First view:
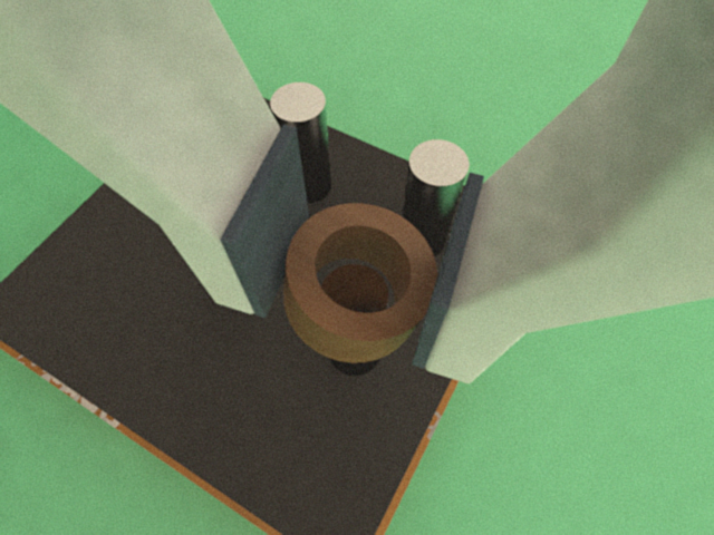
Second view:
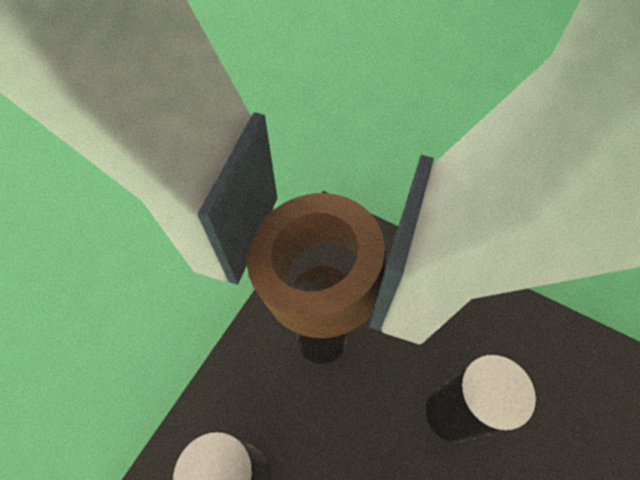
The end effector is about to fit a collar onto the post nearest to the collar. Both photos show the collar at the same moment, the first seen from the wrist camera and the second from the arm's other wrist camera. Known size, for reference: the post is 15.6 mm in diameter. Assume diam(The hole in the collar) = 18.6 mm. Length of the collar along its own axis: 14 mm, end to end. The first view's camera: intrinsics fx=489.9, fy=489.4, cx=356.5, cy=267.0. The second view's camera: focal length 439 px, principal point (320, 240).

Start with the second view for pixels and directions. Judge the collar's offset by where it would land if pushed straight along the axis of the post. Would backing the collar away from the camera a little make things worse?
Yes
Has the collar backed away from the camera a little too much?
Yes
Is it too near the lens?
No
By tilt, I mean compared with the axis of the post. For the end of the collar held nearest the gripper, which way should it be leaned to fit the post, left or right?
right
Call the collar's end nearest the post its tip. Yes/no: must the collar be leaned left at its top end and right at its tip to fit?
no
